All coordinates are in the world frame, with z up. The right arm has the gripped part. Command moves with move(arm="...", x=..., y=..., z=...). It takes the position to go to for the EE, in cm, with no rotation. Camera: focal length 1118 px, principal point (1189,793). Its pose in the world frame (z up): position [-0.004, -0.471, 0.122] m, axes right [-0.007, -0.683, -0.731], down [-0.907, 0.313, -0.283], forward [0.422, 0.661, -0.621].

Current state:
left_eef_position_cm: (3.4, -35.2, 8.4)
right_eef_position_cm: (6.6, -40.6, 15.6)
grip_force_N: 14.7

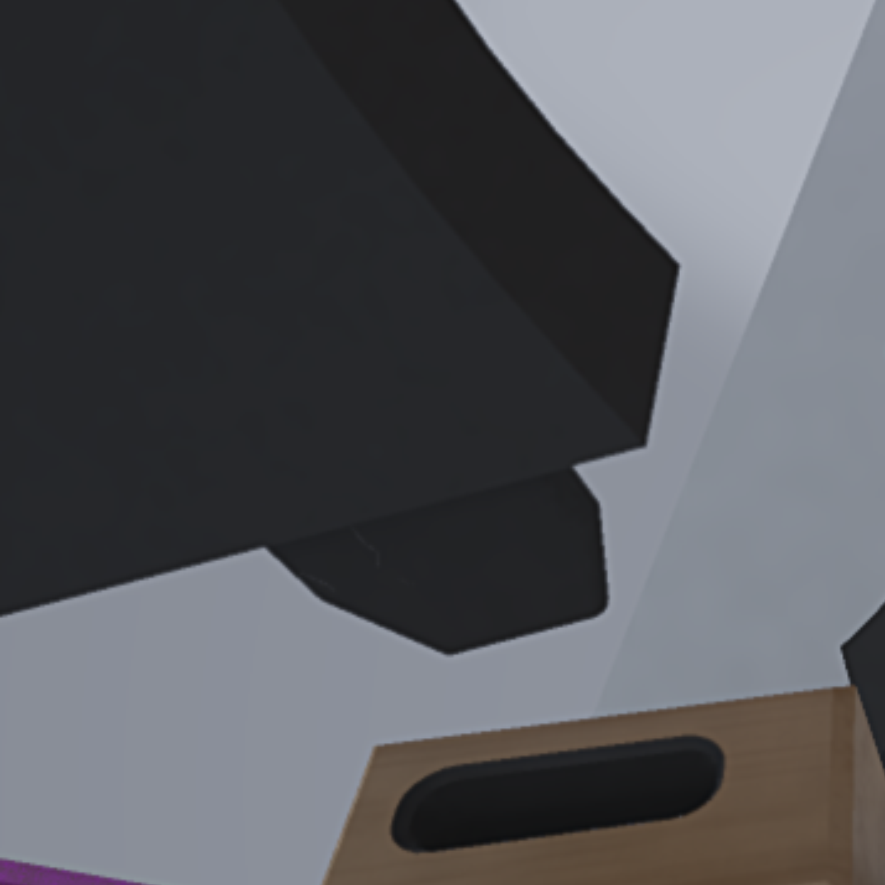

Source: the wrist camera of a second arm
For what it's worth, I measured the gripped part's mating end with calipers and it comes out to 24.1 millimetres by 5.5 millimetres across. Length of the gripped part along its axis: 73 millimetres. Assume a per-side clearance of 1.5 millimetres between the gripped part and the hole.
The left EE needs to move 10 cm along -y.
move(arm="left", x=3.4, y=-45.2, z=8.4)
